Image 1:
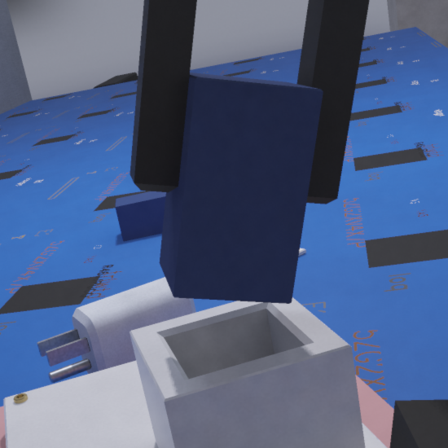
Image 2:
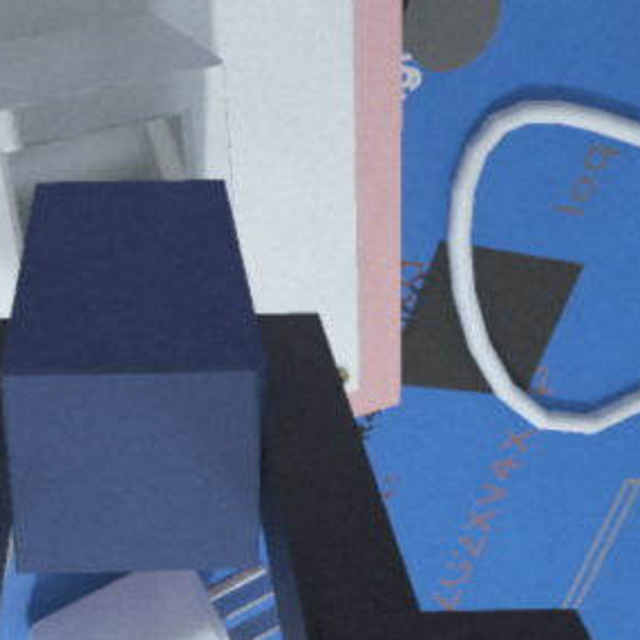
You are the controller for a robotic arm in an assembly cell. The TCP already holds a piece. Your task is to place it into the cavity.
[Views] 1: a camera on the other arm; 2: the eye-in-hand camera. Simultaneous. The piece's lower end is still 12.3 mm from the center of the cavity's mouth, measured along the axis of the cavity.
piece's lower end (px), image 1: (221, 283)
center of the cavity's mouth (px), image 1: (230, 337)
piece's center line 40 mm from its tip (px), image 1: (244, 94)
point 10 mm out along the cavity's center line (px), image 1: (222, 295)
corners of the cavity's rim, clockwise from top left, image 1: (162, 332), (265, 303), (306, 341), (189, 376)
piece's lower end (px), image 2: (131, 262)
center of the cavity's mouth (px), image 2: (108, 217)
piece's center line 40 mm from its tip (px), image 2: (135, 457)
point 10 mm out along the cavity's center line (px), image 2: (129, 246)
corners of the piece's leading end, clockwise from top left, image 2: (36, 180), (224, 177), (220, 338), (45, 341)
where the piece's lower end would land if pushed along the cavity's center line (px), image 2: (105, 225)
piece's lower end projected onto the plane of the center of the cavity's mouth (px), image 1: (231, 334)
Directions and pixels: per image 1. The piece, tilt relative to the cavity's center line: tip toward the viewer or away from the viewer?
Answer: toward
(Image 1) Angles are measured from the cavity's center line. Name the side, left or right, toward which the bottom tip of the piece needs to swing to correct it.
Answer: right
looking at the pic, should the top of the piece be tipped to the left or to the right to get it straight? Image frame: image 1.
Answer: left
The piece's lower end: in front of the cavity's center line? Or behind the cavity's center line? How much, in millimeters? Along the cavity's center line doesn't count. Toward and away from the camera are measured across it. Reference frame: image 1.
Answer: behind, 1.3 mm
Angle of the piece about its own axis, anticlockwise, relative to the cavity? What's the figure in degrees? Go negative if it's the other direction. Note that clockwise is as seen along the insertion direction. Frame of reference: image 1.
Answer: -5
